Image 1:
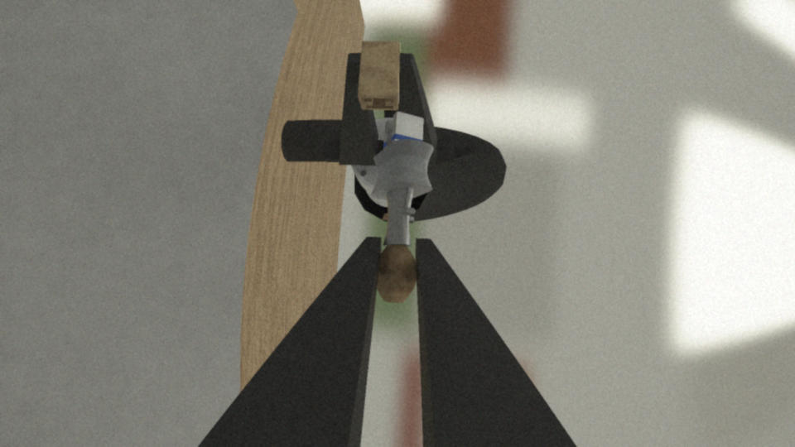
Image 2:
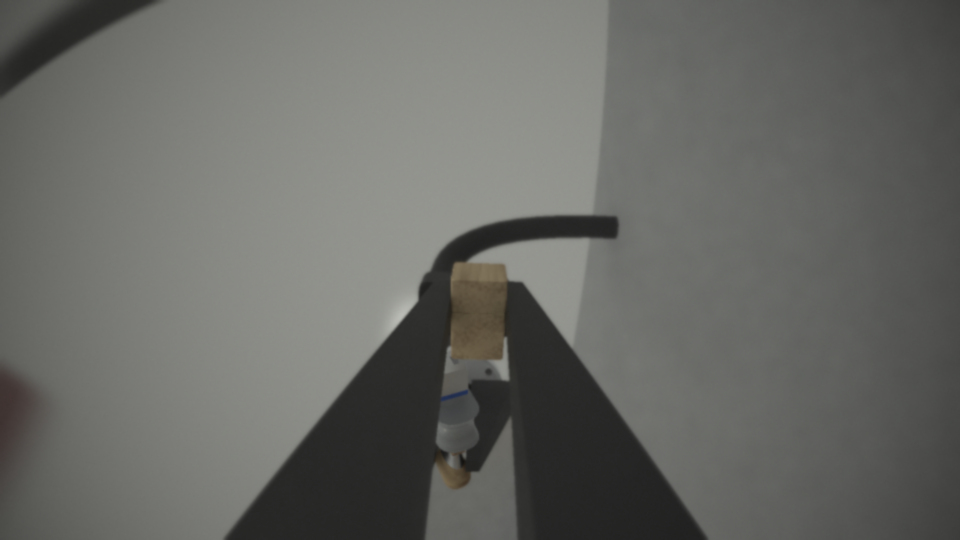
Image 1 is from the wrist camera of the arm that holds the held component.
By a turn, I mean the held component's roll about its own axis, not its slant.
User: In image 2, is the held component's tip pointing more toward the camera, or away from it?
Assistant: toward
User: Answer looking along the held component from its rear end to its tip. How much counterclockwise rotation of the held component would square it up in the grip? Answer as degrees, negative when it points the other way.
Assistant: 25
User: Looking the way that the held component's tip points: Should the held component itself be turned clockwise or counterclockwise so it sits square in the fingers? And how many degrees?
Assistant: counterclockwise, 25 degrees
